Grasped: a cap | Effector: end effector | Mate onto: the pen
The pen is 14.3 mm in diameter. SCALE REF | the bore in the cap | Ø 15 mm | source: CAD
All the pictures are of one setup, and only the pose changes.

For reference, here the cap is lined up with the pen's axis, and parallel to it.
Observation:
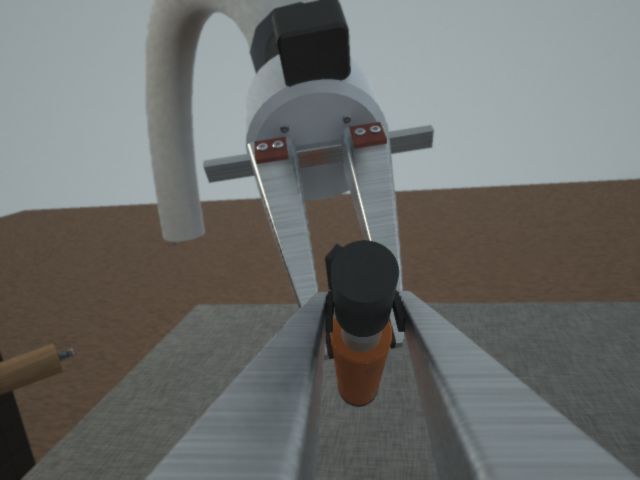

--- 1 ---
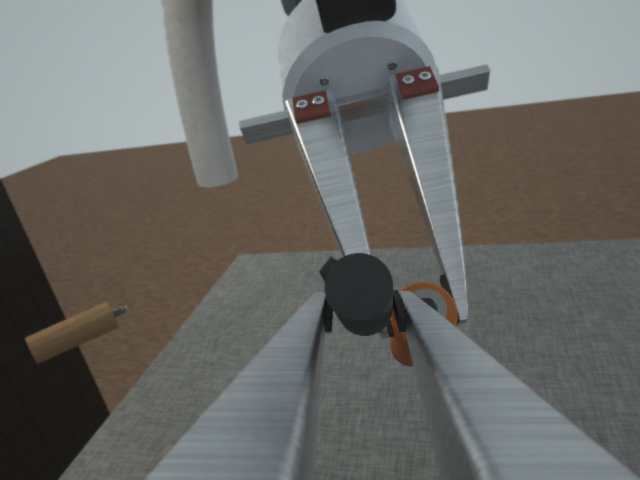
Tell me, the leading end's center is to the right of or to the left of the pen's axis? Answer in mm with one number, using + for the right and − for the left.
-19.2
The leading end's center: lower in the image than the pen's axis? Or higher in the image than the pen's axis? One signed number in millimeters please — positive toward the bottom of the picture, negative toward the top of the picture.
0.6
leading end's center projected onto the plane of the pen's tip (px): (364, 308)
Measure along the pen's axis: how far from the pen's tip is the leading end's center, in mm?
Unclear from nearly end-on: roughly 0 to 10 mm. A side view would help.

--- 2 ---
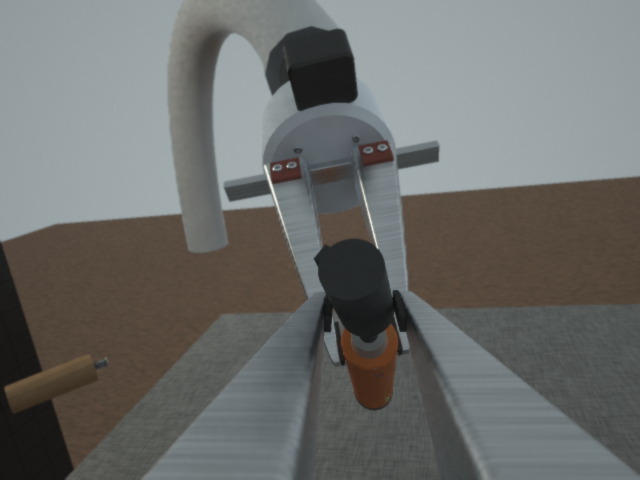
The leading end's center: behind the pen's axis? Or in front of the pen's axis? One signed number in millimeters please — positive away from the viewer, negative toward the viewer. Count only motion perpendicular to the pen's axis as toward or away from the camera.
-1.9
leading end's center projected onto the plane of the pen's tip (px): (368, 333)
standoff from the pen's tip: 24.4 mm

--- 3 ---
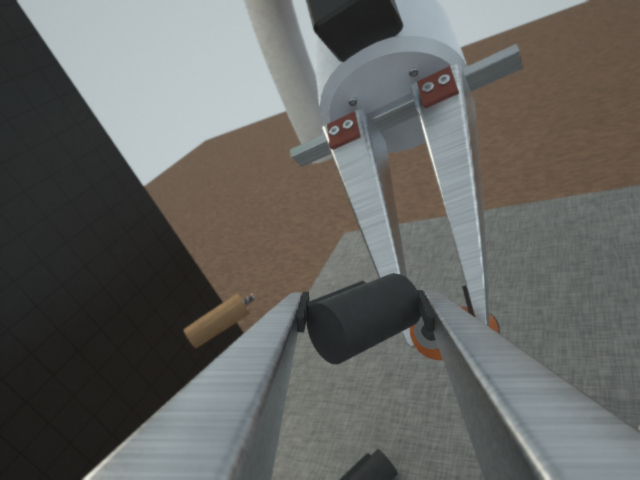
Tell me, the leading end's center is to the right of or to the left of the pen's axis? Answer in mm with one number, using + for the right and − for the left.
-1.4
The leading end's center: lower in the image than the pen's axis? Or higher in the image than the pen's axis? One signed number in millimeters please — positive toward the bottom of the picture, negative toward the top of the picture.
-9.5
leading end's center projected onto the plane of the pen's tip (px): (422, 303)
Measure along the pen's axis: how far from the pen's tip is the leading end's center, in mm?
Unclear from nearly end-on: roughly 18 to 36 mm. A side view would help.

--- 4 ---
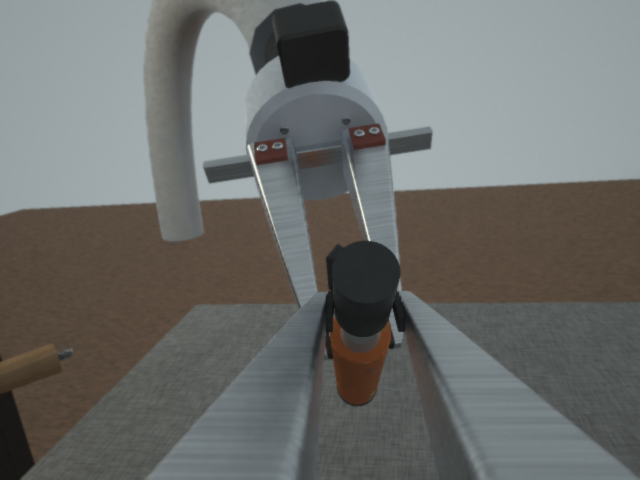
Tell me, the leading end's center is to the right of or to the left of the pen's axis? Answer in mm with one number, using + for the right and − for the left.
0.1
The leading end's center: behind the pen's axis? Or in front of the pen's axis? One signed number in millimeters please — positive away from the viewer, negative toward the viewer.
-0.2
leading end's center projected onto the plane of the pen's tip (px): (361, 320)
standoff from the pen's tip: 10.0 mm

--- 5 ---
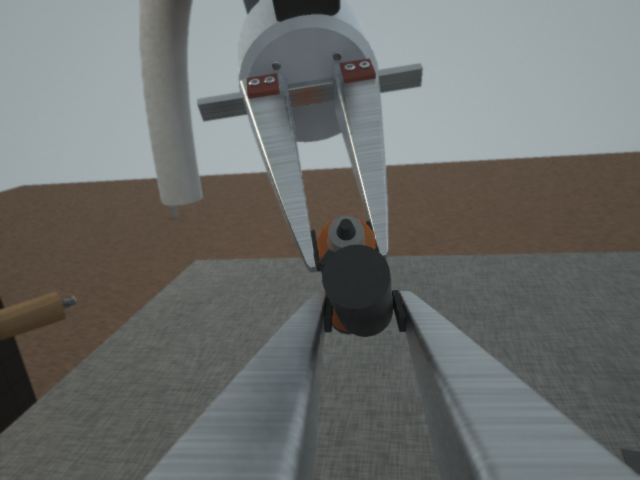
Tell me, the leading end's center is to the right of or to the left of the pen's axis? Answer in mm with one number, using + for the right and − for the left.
6.8
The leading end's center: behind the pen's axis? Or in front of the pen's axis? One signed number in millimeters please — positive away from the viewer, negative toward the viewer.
-31.3
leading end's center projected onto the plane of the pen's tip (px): (364, 312)
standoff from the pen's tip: 3.4 mm
